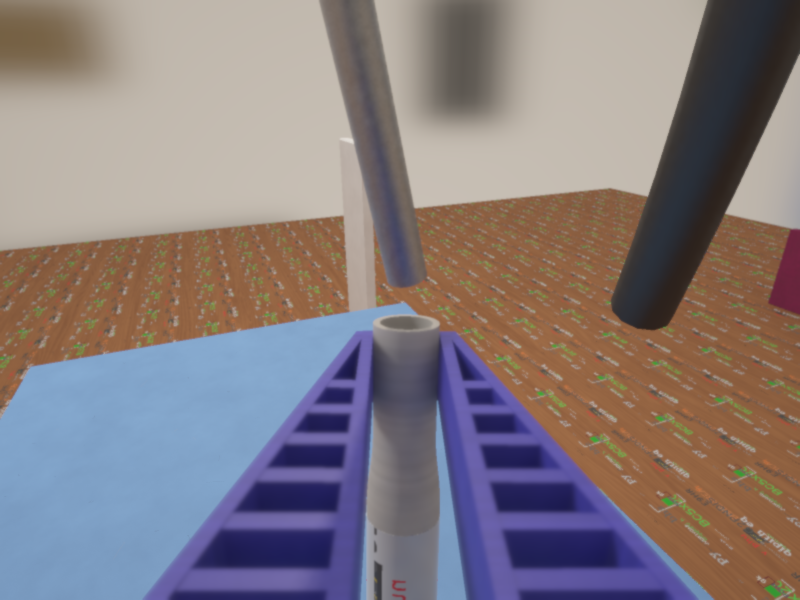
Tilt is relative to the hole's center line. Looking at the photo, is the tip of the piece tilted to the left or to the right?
To the right.
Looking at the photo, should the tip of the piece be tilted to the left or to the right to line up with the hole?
To the left.
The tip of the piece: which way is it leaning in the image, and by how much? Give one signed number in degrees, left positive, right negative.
-11.6°
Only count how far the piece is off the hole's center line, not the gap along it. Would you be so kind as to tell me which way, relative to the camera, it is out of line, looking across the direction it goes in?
Away from the camera
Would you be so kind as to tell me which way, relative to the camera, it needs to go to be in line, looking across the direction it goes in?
Toward the camera
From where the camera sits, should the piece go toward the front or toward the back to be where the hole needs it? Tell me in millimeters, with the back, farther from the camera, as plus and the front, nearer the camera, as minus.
-4.3 mm
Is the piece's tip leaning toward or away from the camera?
It's leaning away from the camera.
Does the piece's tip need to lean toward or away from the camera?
It needs to lean toward the camera.
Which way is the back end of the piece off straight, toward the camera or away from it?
Toward the camera, by 20.2°.
